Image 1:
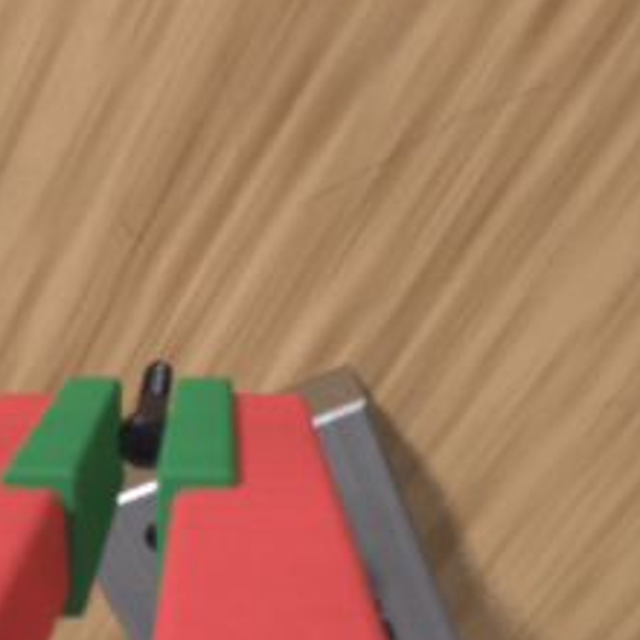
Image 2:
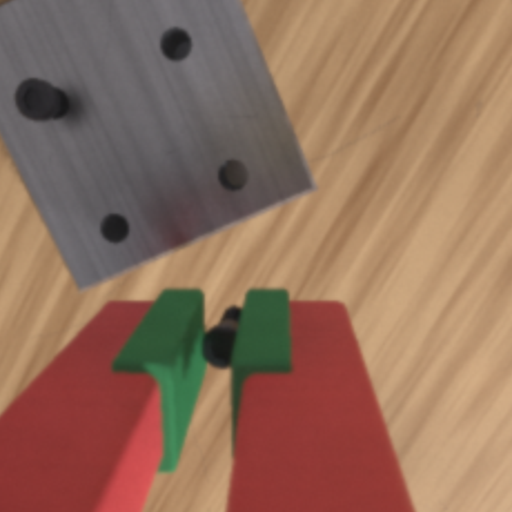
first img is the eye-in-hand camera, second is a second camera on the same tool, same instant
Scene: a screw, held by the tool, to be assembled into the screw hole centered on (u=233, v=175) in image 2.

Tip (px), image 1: (159, 374)
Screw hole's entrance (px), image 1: (162, 537)
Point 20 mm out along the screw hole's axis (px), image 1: (151, 614)
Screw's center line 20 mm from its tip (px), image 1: (147, 434)
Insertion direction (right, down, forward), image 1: [0.03, -0.33, 0.94]
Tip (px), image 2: (234, 316)
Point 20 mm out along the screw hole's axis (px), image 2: (222, 180)
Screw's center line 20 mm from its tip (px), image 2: (224, 343)
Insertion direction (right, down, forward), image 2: [0.03, -0.25, 0.97]
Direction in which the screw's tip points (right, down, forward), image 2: [0.04, -0.20, 0.98]
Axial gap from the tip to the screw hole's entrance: 0.2 mm
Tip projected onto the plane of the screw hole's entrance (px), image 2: (234, 315)
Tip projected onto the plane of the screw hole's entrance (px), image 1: (159, 373)

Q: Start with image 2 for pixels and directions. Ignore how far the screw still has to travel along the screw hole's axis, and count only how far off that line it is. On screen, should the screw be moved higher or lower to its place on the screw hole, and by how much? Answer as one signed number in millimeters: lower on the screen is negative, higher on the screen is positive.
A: +24.0 mm

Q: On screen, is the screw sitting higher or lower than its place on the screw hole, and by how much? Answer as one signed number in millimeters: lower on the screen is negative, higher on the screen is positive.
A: -24.0 mm

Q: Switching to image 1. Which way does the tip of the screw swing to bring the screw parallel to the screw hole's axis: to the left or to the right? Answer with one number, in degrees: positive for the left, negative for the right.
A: -1
